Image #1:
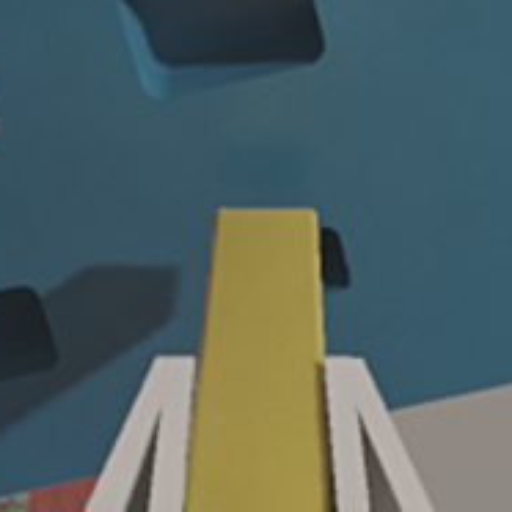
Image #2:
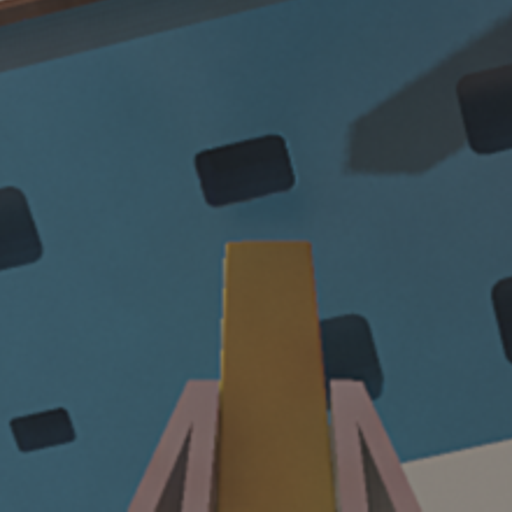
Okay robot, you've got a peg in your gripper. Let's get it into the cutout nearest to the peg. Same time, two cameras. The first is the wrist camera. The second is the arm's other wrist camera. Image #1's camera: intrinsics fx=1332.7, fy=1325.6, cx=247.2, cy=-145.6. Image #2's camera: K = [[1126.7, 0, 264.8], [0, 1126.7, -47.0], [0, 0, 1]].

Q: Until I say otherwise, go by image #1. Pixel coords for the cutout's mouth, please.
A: (292, 268)

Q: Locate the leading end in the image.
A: (266, 237)

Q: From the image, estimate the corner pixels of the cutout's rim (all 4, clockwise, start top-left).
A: (231, 249), (335, 225), (352, 288), (249, 311)

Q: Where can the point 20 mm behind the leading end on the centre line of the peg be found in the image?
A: (262, 348)

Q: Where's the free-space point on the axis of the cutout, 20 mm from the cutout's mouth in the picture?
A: (297, 386)

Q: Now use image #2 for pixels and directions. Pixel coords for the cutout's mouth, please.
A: (245, 170)

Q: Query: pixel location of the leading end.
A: (268, 263)

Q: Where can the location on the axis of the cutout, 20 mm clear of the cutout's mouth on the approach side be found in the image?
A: (241, 253)

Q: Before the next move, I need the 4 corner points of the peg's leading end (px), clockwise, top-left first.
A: (225, 240), (311, 239), (311, 286), (226, 287)

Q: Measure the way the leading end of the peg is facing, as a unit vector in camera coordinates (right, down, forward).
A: [-0.01, -0.30, 0.95]

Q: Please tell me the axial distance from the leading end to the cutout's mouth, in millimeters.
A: 7.7

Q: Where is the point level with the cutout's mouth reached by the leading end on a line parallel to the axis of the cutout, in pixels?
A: (268, 231)

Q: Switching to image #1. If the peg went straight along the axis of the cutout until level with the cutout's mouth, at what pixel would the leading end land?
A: (265, 199)

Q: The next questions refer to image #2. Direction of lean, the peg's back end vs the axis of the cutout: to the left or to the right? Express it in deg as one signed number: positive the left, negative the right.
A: -1

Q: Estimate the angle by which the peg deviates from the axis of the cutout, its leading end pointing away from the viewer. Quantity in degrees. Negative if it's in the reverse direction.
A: -3

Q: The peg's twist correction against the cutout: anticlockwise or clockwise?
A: The twist correction is anticlockwise.

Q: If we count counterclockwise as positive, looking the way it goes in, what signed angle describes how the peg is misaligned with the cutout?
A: -15°

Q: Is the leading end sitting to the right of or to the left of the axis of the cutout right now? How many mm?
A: 3.1 mm right

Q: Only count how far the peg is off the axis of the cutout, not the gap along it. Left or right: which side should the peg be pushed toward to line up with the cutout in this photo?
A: left

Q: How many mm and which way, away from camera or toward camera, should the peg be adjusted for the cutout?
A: 8.0 mm toward the camera.

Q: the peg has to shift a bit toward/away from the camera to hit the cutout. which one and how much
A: toward, 8.0 mm

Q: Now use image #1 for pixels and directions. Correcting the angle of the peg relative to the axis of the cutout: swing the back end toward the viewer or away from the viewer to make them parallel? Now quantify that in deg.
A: 3° away

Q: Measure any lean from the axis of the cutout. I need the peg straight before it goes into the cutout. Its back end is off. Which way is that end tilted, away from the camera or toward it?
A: Toward the camera.
